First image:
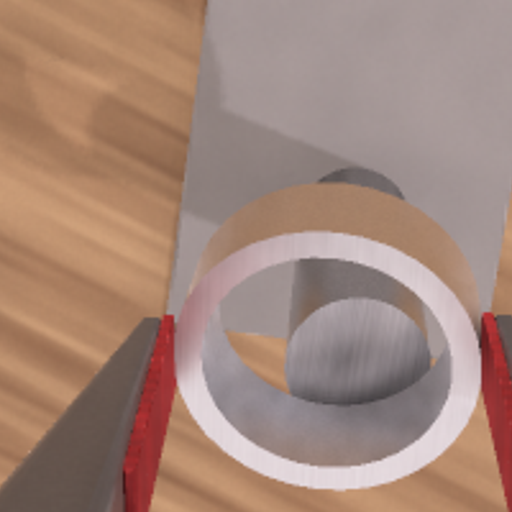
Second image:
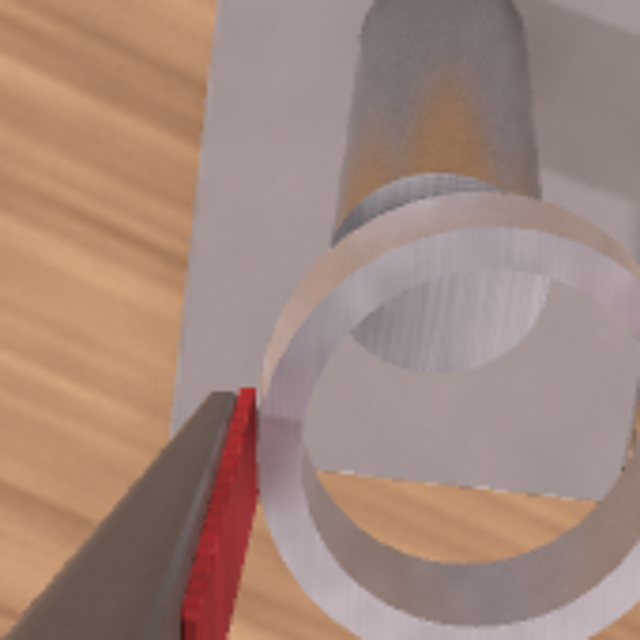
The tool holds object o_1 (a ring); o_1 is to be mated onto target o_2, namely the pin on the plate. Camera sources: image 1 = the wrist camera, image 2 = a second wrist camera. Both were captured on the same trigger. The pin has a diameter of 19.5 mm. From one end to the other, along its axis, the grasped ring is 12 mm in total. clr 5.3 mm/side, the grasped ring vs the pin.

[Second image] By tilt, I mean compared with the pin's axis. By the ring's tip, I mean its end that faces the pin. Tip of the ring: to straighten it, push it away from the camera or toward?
Toward
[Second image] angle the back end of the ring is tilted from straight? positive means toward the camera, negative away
+11°
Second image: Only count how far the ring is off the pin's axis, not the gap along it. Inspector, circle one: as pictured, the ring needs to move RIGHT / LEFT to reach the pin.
Left
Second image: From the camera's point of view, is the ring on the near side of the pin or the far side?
The far side.
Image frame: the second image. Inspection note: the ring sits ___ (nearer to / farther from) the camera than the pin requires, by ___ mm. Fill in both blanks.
Farther from, 9.9 mm
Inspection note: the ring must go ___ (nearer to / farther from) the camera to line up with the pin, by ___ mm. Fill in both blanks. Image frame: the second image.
Nearer to, 9.9 mm
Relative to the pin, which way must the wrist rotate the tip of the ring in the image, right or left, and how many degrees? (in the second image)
Right, 5 degrees
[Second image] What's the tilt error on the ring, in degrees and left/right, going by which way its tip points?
5° left
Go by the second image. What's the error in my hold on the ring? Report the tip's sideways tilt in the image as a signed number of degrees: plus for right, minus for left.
-5°
